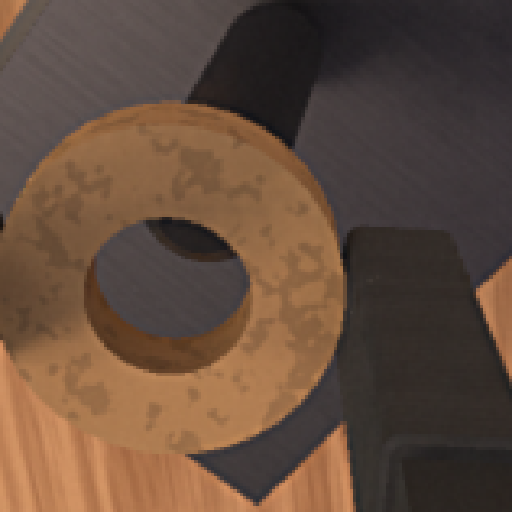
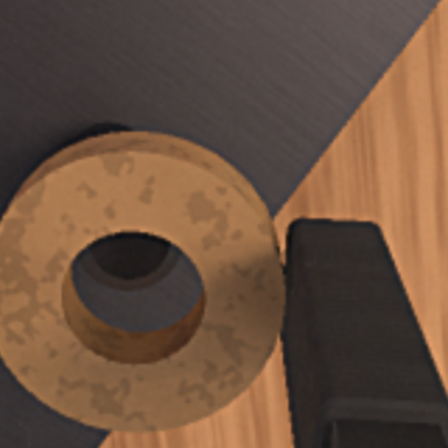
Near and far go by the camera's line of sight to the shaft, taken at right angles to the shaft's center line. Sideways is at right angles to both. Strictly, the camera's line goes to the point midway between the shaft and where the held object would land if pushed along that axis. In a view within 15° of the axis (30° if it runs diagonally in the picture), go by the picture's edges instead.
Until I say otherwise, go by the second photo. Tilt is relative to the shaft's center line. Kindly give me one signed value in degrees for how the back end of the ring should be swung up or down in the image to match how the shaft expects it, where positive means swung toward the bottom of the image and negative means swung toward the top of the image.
-6°
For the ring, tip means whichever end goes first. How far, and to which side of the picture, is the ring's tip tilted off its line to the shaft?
8° to the right
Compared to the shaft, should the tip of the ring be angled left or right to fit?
Left.
